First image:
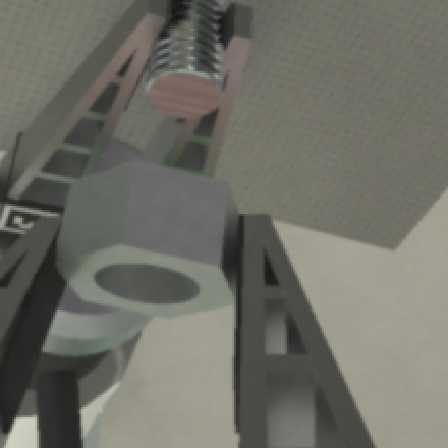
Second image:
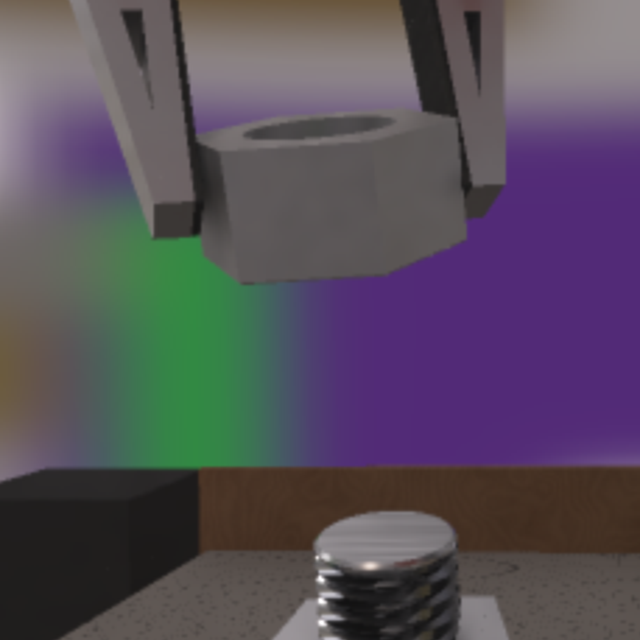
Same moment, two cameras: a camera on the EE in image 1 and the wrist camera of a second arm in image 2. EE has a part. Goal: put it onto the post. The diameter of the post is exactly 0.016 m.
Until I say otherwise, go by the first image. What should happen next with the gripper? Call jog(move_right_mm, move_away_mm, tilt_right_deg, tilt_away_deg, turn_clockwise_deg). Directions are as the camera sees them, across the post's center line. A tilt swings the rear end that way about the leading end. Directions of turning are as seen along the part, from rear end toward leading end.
jog(2.9, 10.0, 4, -6, 0)
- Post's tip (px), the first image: (184, 96)
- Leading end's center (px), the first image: (159, 202)
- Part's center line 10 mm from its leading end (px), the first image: (150, 261)
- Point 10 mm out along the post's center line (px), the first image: (181, 137)
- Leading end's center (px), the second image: (334, 249)
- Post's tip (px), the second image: (385, 535)
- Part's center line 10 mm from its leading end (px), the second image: (324, 160)
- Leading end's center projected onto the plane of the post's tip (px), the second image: (349, 506)
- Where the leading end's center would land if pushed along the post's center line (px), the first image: (171, 62)
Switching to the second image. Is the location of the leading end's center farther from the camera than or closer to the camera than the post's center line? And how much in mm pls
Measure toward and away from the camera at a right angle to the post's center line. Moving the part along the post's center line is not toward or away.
9.7 mm farther
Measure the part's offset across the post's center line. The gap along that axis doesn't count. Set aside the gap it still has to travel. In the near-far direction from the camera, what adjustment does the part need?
Move it nearer the camera.
